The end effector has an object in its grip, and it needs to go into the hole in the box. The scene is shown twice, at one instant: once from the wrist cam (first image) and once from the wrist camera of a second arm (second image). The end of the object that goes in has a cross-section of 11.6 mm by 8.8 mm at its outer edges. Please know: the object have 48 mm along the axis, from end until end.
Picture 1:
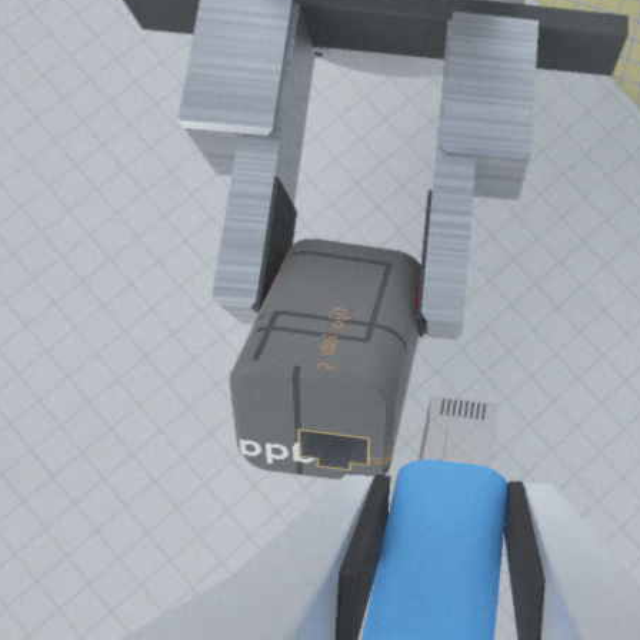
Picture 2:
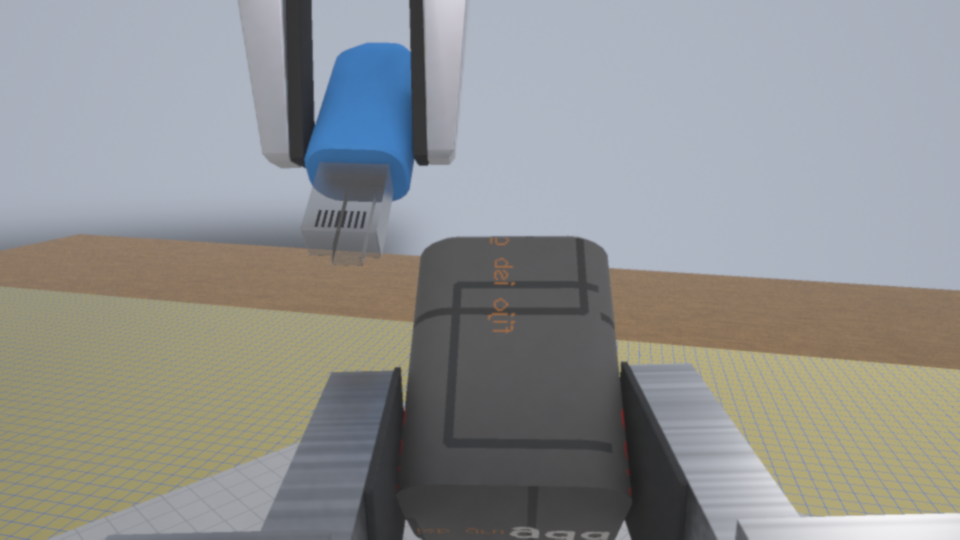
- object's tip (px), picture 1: (463, 411)
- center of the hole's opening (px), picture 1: (333, 447)
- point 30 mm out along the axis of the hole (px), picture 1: (288, 600)
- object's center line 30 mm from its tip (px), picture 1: (439, 573)
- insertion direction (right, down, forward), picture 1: [0.04, -0.62, 0.79]
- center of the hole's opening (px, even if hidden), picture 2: (490, 298)
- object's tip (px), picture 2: (341, 244)
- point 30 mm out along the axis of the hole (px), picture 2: (494, 170)
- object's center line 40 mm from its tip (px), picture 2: (378, 86)
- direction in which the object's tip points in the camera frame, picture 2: [-0.05, 0.78, -0.62]
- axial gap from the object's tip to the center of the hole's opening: 0 mm
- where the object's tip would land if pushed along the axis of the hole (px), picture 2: (341, 246)
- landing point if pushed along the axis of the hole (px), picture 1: (464, 409)
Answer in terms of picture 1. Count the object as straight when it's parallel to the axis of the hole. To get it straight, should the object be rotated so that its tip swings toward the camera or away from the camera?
Away from the camera
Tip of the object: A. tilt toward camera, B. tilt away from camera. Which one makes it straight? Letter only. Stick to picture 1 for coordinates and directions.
B
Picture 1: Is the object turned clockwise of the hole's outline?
No.
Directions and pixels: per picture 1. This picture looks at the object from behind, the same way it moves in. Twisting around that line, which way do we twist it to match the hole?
Clockwise.
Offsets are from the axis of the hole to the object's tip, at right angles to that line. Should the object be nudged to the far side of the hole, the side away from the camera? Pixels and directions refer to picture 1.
Yes
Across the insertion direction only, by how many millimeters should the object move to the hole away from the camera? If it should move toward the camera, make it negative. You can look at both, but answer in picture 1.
+17 mm
